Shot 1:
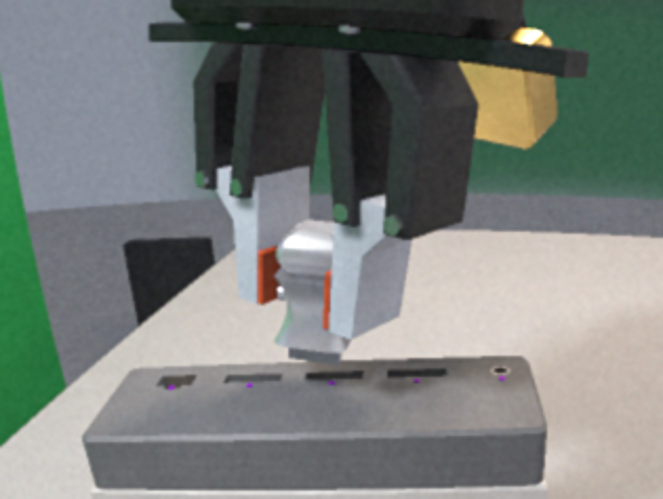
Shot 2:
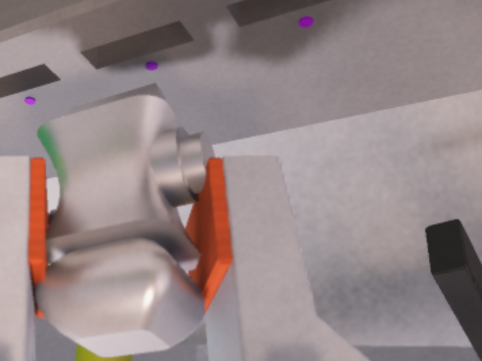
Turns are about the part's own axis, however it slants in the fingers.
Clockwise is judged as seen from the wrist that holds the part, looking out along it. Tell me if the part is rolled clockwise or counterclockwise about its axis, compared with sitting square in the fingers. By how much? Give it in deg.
Counterclockwise, 27 degrees
